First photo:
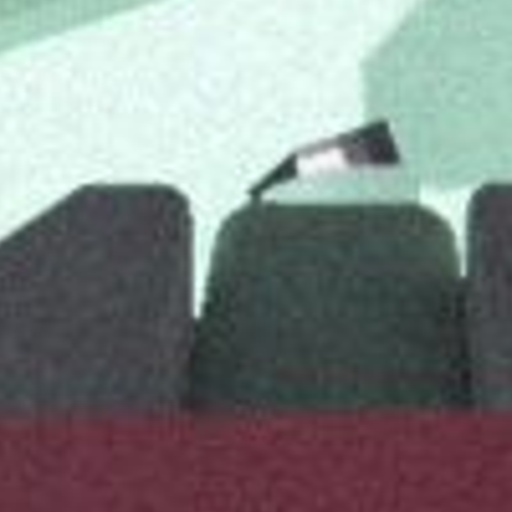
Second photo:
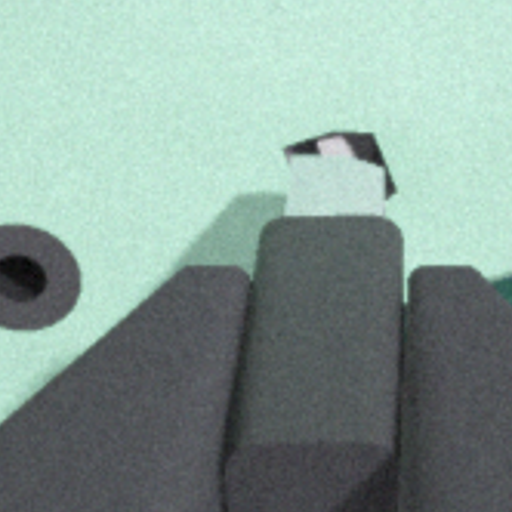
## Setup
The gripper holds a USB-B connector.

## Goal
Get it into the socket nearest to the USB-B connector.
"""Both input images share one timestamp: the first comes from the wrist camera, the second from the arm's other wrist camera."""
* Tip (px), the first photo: (340, 247)
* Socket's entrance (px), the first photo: (339, 219)
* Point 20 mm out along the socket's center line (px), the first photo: (338, 389)
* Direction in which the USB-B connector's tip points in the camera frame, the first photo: [0.01, -0.18, 0.98]
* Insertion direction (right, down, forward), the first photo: [0.00, -0.22, 0.98]
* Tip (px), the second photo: (339, 197)
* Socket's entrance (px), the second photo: (342, 176)
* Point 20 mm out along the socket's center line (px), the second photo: (327, 310)
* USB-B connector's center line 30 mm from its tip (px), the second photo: (320, 445)
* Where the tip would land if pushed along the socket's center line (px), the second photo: (341, 175)
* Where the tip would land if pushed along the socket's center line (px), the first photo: (340, 220)
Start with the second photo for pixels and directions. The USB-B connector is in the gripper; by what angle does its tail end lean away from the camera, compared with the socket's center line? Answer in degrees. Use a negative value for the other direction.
2
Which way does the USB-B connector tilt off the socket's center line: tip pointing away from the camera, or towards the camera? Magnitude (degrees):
Towards, 2°
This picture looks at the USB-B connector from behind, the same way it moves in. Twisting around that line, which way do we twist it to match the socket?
Counterclockwise.
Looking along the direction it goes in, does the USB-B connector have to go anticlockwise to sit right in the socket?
Yes
